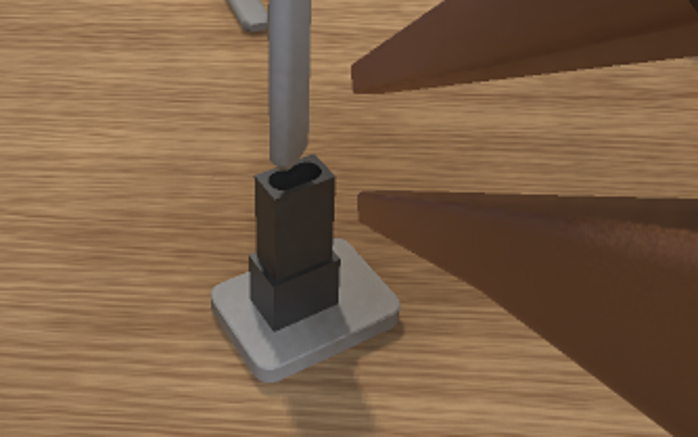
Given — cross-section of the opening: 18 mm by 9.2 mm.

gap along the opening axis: 7.0 mm
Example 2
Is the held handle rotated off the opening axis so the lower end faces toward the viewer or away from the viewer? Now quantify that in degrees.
0°
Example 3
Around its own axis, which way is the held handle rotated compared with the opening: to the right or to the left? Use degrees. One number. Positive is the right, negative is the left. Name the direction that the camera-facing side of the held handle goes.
30
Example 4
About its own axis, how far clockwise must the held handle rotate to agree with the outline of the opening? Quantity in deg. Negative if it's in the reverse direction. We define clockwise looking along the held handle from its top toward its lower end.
30
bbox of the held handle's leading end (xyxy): [277, 151, 300, 170]
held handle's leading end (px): [289, 160]
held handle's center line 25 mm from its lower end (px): [289, 95]
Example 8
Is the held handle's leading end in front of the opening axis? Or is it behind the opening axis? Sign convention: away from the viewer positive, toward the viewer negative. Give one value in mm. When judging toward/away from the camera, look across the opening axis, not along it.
-1.1
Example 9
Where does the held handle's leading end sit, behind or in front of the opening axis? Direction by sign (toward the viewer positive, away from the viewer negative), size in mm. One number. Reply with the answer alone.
1.1
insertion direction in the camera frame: [0.02, 0.79, 0.61]
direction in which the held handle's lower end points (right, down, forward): [0.01, 0.79, 0.61]
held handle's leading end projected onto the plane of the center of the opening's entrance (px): [289, 178]
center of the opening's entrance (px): [294, 175]
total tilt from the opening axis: 0°
